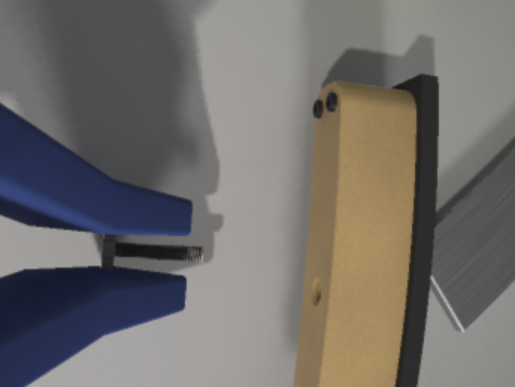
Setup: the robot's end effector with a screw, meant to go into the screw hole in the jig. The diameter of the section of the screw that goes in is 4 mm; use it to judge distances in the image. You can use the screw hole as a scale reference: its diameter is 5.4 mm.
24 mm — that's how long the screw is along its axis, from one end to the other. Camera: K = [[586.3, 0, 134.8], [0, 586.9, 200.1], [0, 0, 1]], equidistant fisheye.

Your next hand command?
Tilt the screw's tail end 3° away from the camera, pivoting on its tip. Move the screw 7.2 mm down in the image and 5.9 mm toward the camera. Then push it straight in.
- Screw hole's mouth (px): [316, 291]
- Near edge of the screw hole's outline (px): [320, 291]
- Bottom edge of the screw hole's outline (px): [315, 302]
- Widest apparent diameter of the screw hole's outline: 23 px
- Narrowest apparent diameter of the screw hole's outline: 8 px
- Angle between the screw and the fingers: 52°
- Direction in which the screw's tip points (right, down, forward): [1.00, 0.07, 0.07]
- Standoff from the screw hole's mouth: 27.2 mm
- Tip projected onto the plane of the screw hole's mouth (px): [310, 261]
